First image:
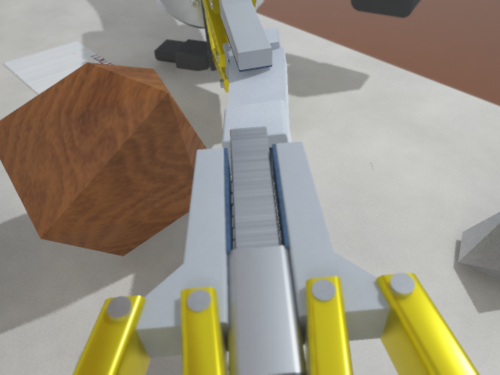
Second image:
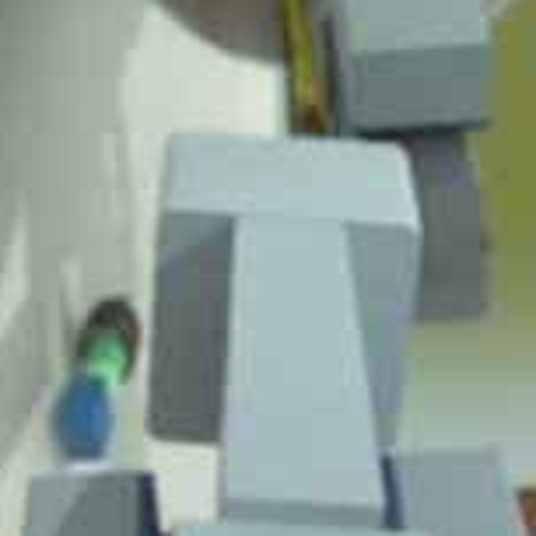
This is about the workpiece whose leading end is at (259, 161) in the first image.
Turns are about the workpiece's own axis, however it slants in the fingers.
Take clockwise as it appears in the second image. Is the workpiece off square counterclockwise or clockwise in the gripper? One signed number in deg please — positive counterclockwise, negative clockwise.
-8
